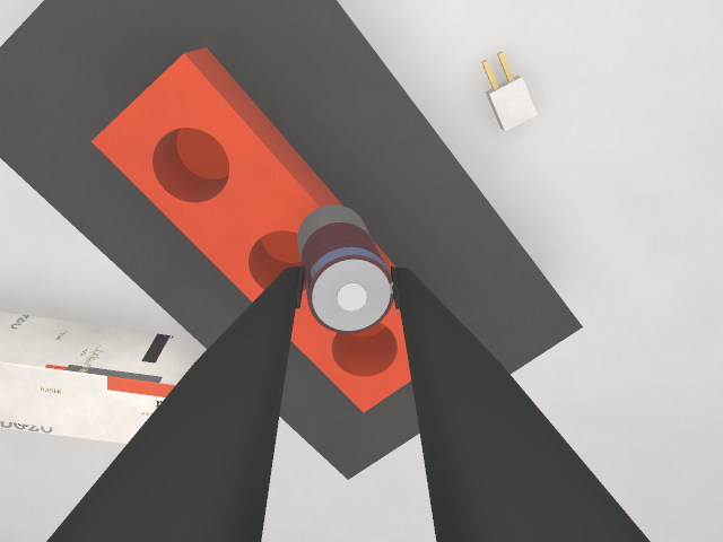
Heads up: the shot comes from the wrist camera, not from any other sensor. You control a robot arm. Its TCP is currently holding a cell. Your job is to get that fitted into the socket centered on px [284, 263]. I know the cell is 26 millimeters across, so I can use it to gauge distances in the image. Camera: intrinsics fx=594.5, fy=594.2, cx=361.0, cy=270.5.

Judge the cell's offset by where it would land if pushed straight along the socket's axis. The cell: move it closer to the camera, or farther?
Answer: Farther
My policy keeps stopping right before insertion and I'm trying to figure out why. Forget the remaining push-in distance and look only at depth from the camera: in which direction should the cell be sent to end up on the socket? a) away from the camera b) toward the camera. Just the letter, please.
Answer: a
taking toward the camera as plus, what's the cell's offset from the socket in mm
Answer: +14.8 mm
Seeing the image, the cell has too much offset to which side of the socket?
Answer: The right
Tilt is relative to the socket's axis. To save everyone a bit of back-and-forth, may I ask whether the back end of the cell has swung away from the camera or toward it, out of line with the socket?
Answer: Toward
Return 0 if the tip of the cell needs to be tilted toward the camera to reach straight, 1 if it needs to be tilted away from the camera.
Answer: 0
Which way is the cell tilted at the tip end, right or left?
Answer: Left
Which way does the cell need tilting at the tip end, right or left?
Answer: Right
